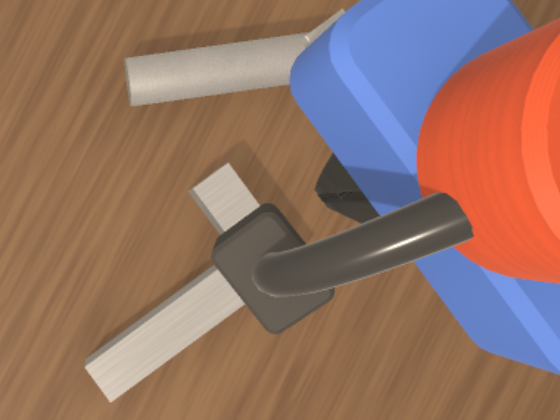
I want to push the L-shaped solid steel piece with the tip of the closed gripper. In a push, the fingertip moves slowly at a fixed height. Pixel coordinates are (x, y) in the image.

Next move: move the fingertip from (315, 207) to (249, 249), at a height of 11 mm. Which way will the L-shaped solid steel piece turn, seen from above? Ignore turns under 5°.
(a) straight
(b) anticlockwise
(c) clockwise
a
